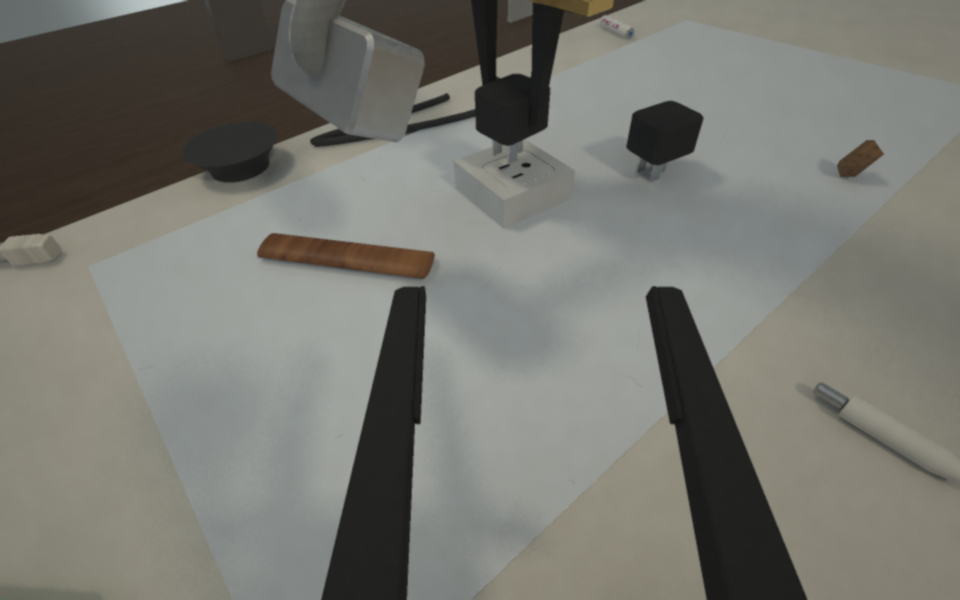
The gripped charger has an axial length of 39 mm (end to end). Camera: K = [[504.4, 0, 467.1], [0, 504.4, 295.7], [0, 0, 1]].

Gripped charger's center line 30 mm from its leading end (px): [512, 103]
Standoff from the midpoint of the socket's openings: 8 mm

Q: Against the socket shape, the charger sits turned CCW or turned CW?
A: CCW

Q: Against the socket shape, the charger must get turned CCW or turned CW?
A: CW
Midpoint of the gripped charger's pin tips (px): [511, 155]
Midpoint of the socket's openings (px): [518, 168]
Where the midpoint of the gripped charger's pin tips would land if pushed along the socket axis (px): [510, 167]
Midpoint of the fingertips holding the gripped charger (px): [511, 115]

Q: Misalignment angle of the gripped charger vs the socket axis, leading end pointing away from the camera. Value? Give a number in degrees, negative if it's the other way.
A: 0

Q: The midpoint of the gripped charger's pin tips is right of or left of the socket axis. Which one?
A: Left
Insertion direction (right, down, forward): [0.05, 0.71, 0.70]
